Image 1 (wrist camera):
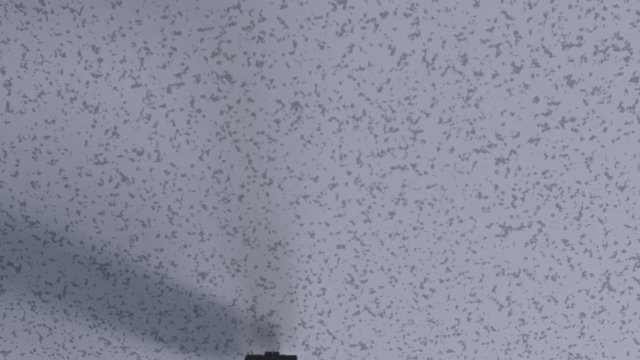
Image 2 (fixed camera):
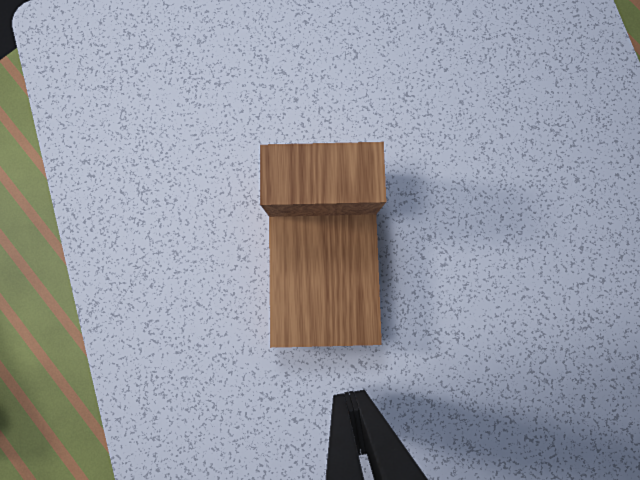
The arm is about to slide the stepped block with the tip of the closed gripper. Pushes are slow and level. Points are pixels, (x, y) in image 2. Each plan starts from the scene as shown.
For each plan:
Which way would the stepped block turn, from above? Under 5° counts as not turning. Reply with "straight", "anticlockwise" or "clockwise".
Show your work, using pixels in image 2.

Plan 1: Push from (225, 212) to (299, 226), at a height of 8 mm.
Center of mass: (323, 230)
Looking along the push, its line passes 1 mm left of the center of mass.
That leaves almost no lever to turn it.
Answer: straight

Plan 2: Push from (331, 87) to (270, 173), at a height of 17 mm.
Center of mass: (323, 230)
Looking along the push, its line passes 35 mm right of the center of mass.
Pushing on the right turns it counterclockwise.
Answer: anticlockwise

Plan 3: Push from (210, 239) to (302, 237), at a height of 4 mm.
Center of mass: (323, 230)
Looking along the push, its line passes 2 mm right of the center of mass.
That leaves almost no lever to turn it.
Answer: straight
